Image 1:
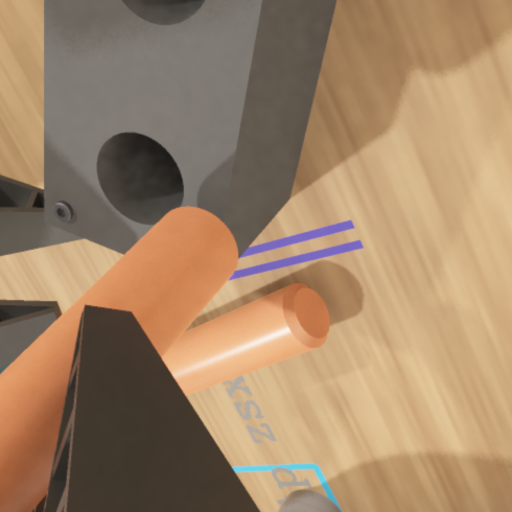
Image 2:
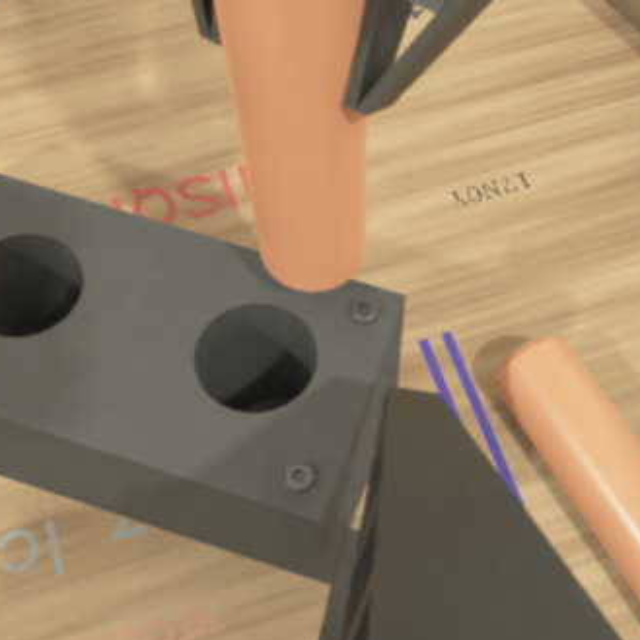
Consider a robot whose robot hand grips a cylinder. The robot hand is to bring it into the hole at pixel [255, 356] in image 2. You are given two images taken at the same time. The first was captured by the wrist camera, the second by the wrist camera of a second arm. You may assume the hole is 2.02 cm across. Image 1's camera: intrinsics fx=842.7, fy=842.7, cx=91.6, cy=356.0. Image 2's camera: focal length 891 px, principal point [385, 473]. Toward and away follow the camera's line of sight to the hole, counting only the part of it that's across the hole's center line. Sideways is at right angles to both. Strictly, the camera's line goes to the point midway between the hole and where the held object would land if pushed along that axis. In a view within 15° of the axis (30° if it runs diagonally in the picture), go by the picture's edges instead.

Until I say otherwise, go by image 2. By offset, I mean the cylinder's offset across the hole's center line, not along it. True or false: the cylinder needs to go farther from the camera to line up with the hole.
False
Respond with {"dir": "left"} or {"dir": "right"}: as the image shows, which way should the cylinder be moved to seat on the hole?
{"dir": "left"}
